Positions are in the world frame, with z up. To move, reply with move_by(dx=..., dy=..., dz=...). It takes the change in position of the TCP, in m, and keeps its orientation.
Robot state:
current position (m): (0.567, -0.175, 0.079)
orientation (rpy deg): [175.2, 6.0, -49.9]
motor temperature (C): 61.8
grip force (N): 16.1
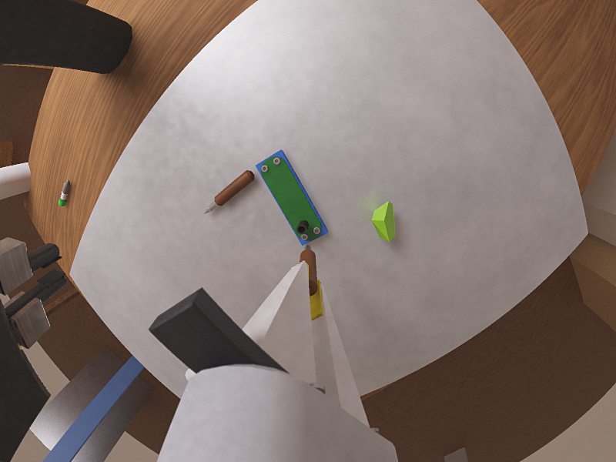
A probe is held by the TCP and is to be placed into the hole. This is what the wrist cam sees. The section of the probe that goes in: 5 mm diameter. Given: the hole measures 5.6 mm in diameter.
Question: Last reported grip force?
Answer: 16.1 N
